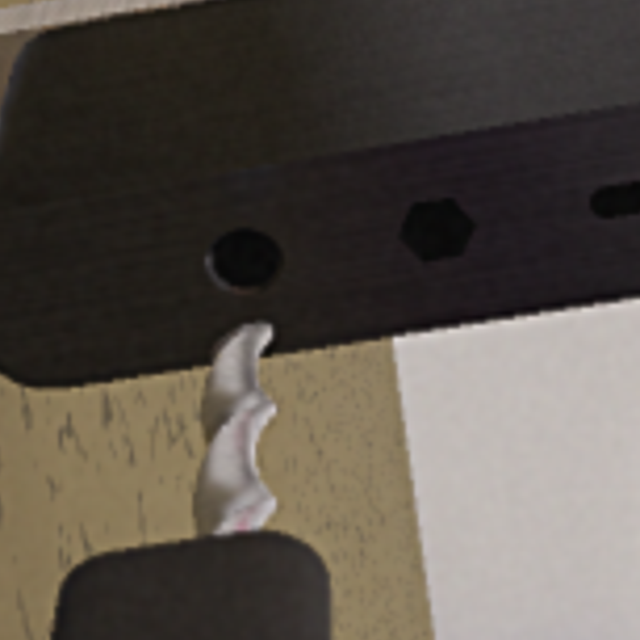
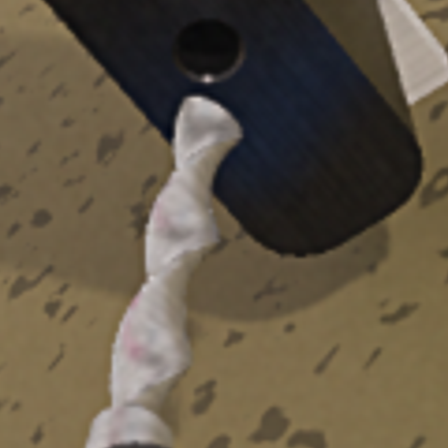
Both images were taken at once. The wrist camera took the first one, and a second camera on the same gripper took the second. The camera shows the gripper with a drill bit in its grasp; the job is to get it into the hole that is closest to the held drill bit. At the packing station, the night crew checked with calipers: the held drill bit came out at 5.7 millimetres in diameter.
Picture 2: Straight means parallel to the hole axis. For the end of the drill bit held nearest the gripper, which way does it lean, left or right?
left
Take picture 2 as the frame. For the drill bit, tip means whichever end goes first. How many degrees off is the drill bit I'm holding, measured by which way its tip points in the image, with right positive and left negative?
10.3°
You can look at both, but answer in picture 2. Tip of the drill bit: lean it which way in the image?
Left
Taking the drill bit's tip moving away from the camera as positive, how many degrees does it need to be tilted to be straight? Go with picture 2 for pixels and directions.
3.4°
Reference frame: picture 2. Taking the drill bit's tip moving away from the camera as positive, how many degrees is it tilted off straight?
-3.4°
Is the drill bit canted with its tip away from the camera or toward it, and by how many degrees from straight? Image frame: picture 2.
Tip toward the camera, 3.4°
